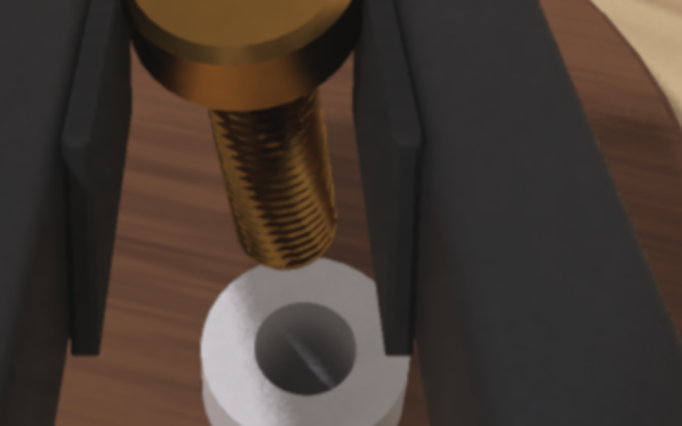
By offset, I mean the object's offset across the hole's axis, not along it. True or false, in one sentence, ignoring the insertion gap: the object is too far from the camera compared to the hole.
True, it is too far from the camera.
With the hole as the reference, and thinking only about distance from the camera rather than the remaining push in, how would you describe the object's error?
Further from the camera than the target
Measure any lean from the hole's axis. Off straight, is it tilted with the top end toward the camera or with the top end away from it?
Top toward
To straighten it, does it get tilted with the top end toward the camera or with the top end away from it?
Top away
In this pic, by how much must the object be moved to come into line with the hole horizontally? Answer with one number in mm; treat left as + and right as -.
-2 mm
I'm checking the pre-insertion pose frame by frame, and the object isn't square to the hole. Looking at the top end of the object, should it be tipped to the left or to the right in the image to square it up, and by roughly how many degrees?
To the right, about 5.8°
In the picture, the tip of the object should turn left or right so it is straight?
left
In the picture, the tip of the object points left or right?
right
